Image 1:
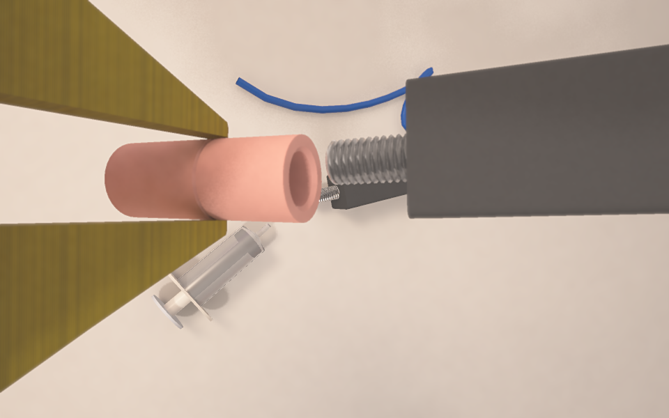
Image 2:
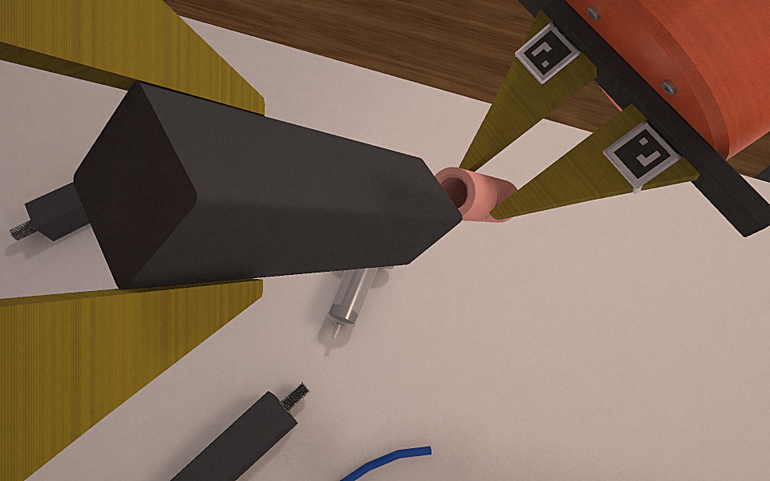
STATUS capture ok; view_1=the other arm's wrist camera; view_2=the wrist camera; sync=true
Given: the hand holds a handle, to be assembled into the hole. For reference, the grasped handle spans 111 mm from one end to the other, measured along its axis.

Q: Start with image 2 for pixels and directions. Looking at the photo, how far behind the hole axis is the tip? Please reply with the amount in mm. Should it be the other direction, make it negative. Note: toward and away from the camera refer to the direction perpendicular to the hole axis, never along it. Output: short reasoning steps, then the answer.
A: Image 2: tip at (438, 213), hole at (450, 193)
Image 1: tip at (334, 162), hole at (304, 178)
Let g be the gap along the axis, d the offset away from image 2's camera, and s the offset downward in image 2
s ≈ 7.6 mm
In image 2 it looks 3.1 mm out along the axis: 0.45 g + 0.89 d - 0.04 s = 3.1
In image 1 it looks 6.7 mm out along the axis: 0.9 g + 0.28 d + 0.33 s = 6.7
Solving: g = 4.1 mm, d = 1.7 mm
Final answer: 1.7

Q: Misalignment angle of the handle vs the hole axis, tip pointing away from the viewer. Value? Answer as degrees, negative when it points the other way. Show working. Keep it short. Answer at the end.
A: If it were straight, the handle would be seen about 28° from end-on
It's seen about 25° from end-on
Its back end leans 28 - 25 = 3° toward the viewer, so its tip points away from the viewer
Final answer: 3

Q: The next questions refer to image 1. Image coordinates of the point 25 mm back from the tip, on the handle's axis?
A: (451, 154)

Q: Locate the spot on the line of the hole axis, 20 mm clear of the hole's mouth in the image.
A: (398, 178)

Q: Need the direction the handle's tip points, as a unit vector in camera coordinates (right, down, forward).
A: [-0.91, 0.02, 0.41]

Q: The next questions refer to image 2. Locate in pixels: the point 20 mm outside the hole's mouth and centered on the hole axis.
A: (422, 188)

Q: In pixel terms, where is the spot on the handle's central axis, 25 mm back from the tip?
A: (403, 210)

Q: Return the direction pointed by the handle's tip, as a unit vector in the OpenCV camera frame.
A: [0.51, -0.01, 0.86]

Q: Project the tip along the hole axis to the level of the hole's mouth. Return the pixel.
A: (443, 214)

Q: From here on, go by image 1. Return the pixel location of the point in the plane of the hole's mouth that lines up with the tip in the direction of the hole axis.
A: (317, 163)

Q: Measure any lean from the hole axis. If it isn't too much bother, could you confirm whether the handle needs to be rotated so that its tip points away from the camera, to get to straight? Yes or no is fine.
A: No
